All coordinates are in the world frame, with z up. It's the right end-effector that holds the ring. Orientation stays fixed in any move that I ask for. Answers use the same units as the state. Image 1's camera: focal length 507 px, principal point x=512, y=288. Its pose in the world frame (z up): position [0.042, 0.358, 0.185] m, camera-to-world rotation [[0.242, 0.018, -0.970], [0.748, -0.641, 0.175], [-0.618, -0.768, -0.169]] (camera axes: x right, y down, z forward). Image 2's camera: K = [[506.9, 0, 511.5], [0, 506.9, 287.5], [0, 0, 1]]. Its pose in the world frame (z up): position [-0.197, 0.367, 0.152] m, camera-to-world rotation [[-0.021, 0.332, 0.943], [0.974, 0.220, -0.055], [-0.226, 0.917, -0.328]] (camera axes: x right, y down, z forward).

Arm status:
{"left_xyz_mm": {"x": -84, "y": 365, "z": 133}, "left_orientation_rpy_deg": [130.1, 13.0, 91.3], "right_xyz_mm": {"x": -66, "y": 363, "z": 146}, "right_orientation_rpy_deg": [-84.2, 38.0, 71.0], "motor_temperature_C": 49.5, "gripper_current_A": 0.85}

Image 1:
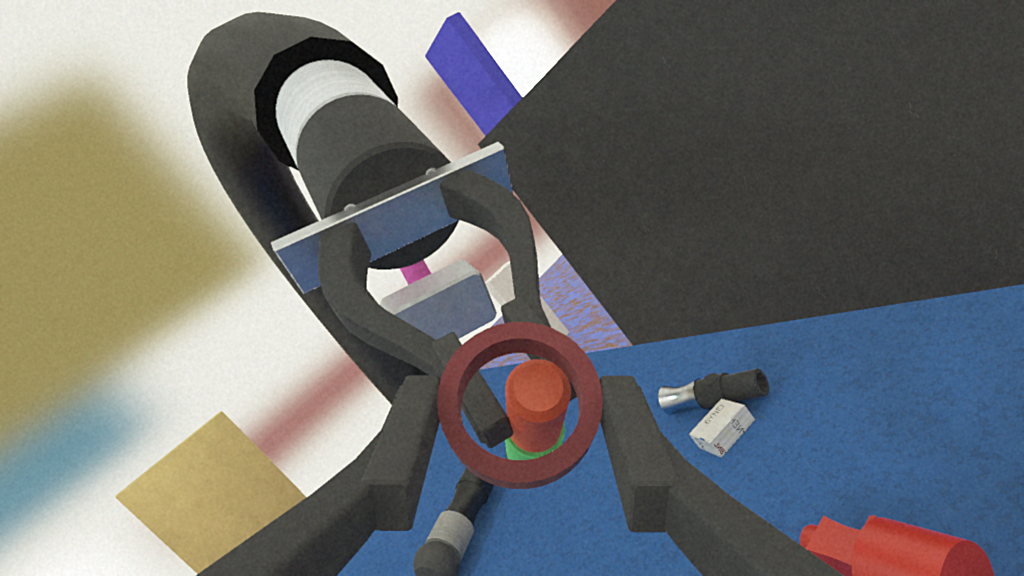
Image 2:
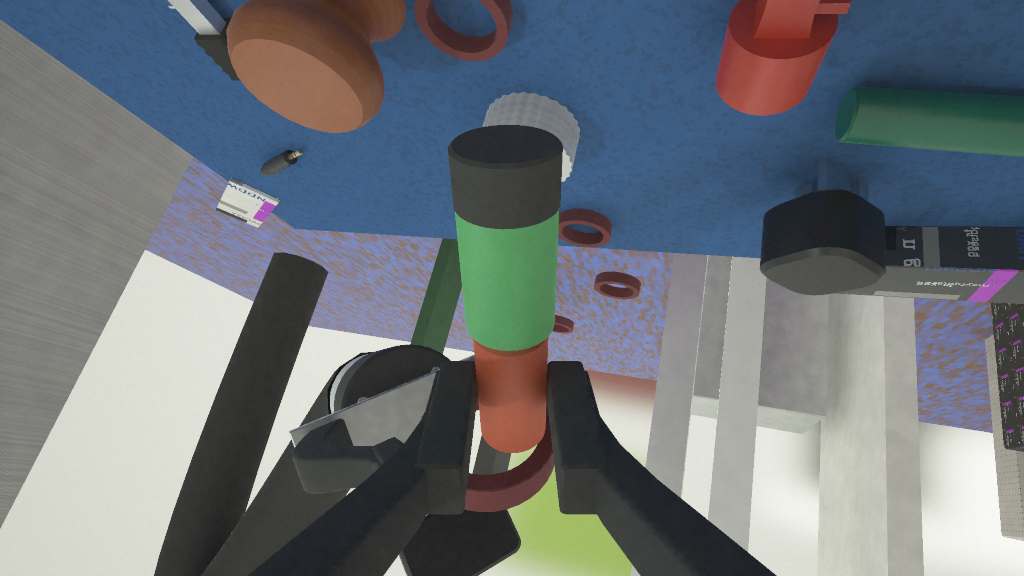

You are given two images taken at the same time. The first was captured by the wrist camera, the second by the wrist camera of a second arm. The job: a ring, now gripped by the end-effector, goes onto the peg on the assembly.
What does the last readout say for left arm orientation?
[130.1, 13.0, 91.3]

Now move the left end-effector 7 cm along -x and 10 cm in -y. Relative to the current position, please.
{"x": -70, "y": -100, "z": 0}
